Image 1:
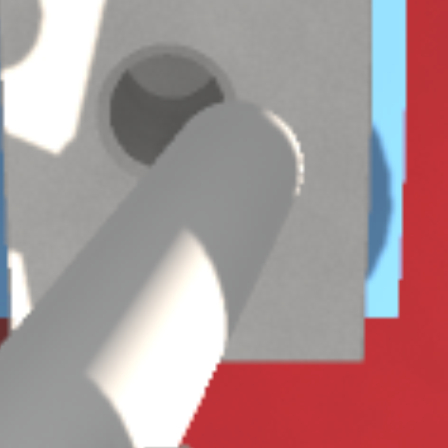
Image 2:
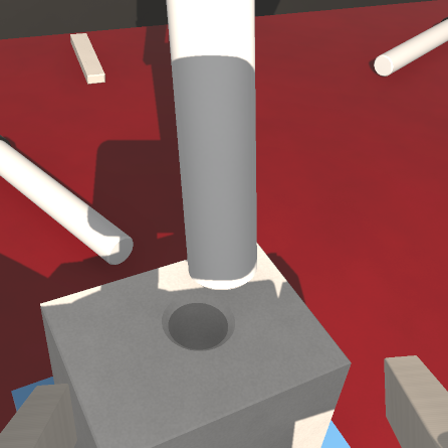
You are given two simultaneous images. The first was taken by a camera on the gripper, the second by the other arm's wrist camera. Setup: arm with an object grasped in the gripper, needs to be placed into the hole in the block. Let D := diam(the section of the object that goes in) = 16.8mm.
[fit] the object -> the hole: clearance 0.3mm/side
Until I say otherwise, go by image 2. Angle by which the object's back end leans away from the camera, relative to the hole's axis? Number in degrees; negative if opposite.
9
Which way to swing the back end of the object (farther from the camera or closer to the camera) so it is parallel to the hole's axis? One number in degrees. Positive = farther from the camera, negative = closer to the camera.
-9
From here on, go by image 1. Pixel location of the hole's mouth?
[167, 115]
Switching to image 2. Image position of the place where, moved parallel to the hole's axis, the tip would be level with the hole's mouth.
[214, 345]
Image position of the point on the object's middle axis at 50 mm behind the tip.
[213, 70]
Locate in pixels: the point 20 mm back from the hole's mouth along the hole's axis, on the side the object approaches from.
[202, 272]
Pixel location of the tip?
[222, 271]
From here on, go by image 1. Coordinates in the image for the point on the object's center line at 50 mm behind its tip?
[147, 307]
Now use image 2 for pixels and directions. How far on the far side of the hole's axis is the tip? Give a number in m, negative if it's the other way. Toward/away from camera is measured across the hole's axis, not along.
-0.0081
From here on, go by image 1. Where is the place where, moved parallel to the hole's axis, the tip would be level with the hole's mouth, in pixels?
[232, 112]
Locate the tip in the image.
[238, 164]
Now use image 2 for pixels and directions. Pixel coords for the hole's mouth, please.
[198, 321]
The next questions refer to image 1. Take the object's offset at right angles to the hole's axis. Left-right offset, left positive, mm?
-9.6 mm
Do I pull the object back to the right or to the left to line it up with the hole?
left
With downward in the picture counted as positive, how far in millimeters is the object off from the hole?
-0.8 mm
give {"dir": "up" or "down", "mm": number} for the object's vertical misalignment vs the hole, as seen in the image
{"dir": "up", "mm": 0.8}
